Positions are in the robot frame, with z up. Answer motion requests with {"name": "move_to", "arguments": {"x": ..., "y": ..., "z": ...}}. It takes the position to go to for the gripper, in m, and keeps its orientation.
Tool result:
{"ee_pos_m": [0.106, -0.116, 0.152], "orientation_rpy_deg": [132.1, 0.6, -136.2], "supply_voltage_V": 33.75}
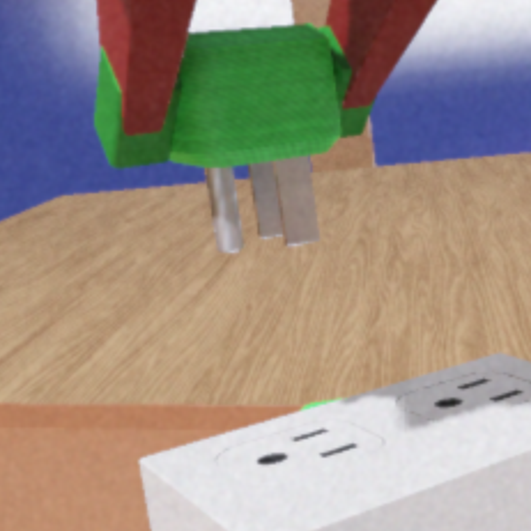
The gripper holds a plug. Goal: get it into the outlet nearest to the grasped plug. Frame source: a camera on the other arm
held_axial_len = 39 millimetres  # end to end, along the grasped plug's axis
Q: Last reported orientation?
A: [132.1, 0.6, -136.2]
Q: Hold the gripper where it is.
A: {"name": "move_to", "arguments": {"x": 0.106, "y": -0.116, "z": 0.152}}
